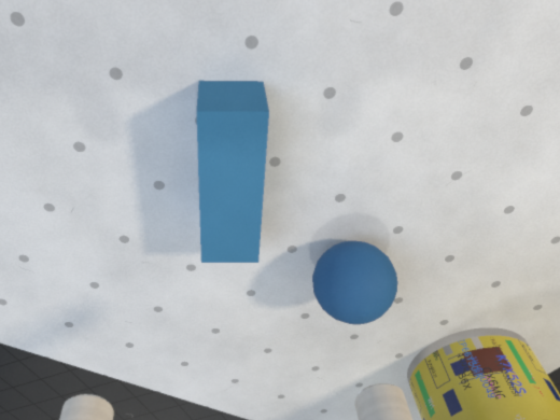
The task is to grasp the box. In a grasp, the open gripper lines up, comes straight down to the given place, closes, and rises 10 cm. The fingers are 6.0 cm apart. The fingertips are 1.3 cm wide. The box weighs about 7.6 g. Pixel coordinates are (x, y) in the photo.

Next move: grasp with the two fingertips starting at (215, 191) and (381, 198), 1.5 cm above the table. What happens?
A finger hits the box on the way in.
